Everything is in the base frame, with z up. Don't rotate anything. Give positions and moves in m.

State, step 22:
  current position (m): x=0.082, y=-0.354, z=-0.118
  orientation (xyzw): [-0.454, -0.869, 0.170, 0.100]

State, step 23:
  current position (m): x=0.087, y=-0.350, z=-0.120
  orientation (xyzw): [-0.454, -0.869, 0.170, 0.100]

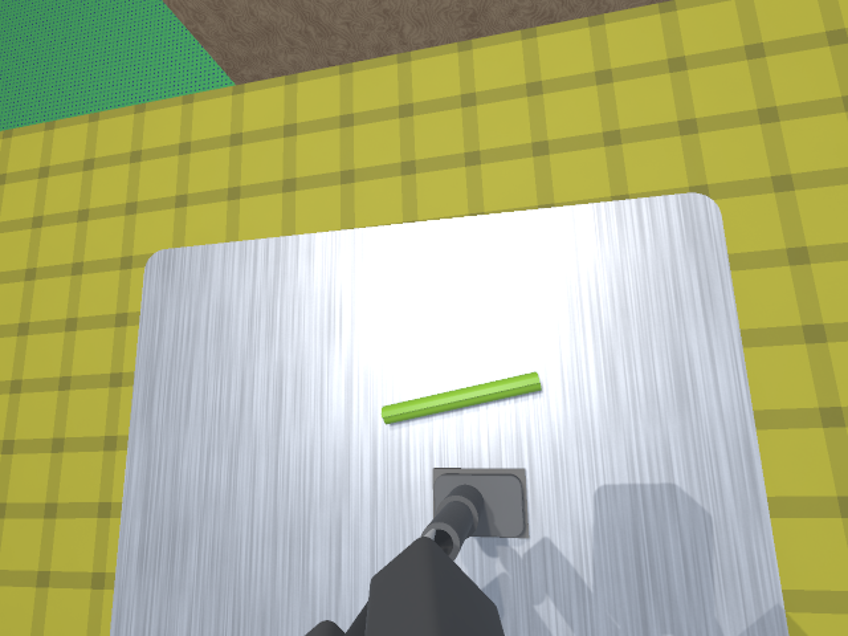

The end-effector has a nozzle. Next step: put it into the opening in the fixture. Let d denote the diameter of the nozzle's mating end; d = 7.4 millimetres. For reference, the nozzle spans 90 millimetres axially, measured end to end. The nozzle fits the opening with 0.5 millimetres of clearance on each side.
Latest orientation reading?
[-0.454, -0.869, 0.170, 0.100]
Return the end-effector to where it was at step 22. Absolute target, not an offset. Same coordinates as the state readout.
x=0.082, y=-0.354, z=-0.118
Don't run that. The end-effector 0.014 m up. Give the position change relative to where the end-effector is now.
x=0.000, y=0.000, z=0.014
